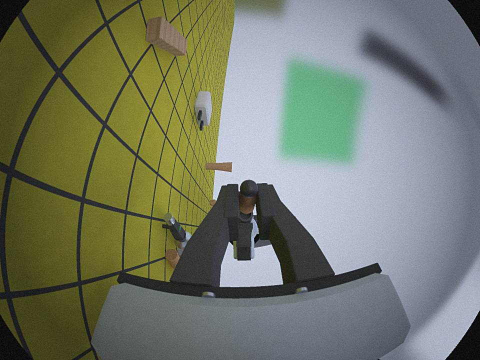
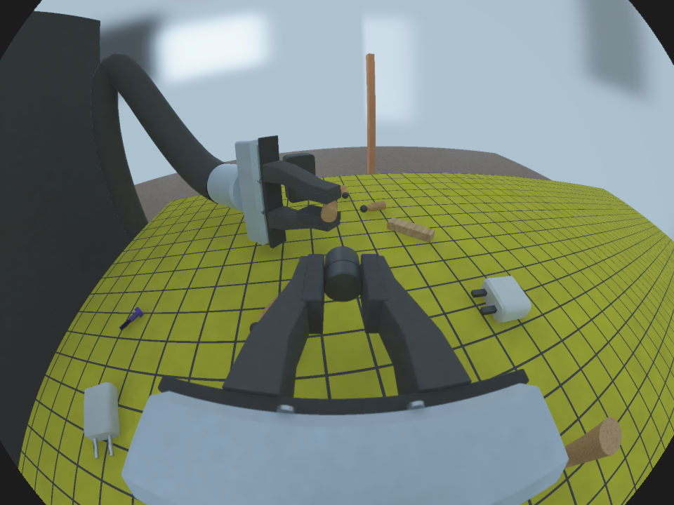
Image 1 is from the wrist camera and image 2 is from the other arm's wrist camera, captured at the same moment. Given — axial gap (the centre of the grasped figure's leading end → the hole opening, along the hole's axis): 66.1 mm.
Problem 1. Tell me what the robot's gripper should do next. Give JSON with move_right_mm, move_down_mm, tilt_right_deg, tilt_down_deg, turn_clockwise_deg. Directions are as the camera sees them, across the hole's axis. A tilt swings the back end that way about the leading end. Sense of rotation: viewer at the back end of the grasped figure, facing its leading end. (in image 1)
{"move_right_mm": 0.4, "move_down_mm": -8.5, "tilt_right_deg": -1, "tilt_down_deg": 3, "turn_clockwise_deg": 0}
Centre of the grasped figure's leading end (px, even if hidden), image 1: [246, 206]
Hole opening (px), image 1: [245, 213]
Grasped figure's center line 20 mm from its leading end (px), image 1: [247, 197]
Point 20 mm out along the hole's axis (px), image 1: [245, 209]
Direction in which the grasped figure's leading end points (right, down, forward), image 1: [0.00, 0.46, 0.89]
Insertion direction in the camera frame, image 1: [0.02, 0.42, 0.91]
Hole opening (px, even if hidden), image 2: [341, 260]
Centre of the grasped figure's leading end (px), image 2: [328, 215]
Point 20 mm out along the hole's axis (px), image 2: [340, 243]
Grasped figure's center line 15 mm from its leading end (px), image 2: [329, 208]
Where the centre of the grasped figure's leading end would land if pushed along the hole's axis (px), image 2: [326, 261]
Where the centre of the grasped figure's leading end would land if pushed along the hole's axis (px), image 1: [245, 220]
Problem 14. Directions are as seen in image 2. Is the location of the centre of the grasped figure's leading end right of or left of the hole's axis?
Left
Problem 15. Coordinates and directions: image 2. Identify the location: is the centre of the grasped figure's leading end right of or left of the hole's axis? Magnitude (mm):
Left, 8.5 mm
